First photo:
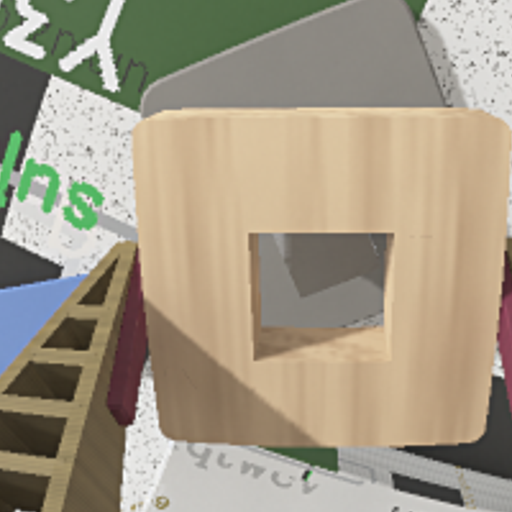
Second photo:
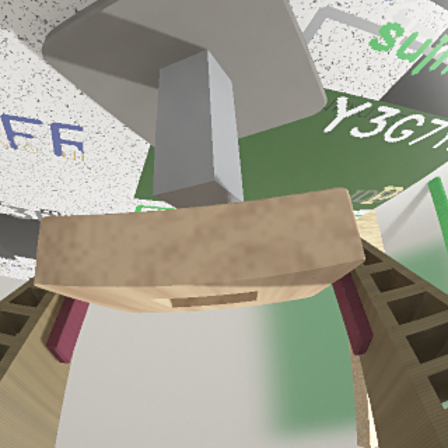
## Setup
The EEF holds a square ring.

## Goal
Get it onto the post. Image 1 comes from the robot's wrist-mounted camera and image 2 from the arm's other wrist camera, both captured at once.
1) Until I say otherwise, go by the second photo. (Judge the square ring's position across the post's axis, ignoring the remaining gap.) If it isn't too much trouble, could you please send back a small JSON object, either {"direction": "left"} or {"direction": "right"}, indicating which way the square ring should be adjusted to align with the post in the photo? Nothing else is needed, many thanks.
{"direction": "left"}

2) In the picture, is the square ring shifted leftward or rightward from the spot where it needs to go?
It's shifted rightward.

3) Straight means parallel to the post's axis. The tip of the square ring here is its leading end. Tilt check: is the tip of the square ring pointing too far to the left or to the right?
left

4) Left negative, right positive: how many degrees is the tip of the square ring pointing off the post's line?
-2°

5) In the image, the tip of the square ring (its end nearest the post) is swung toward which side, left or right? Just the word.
left
